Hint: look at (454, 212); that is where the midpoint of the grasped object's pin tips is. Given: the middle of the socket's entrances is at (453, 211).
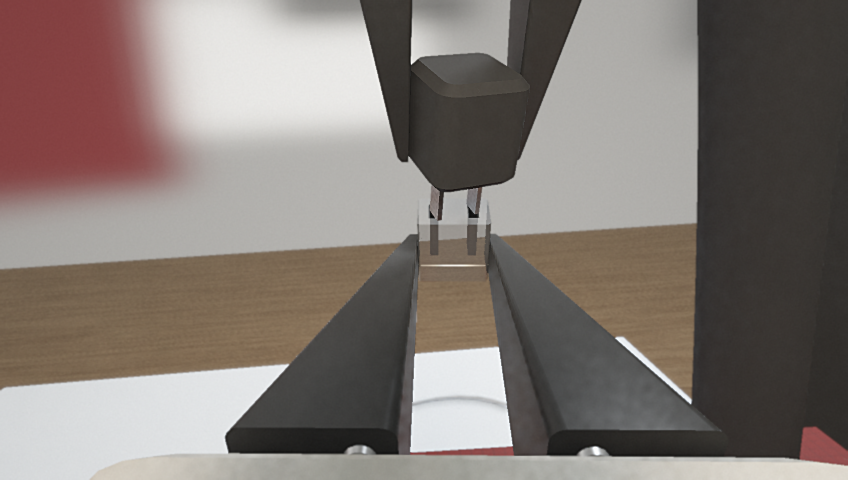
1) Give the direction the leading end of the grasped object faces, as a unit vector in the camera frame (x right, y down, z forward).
[-0.05, 0.81, 0.58]
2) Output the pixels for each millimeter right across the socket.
3.1
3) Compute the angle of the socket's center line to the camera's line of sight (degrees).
57.2
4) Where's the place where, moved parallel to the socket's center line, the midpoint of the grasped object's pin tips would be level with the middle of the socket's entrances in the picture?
(454, 221)
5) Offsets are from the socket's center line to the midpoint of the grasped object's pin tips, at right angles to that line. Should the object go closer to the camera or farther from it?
Farther
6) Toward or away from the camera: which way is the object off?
Toward the camera
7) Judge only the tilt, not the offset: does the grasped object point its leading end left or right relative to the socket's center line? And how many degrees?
3.8 degrees left
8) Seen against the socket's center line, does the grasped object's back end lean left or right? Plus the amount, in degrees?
3.8 degrees right
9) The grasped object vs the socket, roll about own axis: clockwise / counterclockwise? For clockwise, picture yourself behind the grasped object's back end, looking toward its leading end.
counterclockwise
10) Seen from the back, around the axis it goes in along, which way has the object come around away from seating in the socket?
Counterclockwise
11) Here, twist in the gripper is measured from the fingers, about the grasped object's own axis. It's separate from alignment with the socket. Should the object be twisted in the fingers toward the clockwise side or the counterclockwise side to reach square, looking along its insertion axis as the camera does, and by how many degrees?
the clockwise side, 16.9 degrees
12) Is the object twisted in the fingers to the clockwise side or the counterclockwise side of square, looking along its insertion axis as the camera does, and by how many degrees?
the counterclockwise side, 16.9 degrees
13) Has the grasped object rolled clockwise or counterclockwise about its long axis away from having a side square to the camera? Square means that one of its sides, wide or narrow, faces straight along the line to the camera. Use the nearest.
counterclockwise
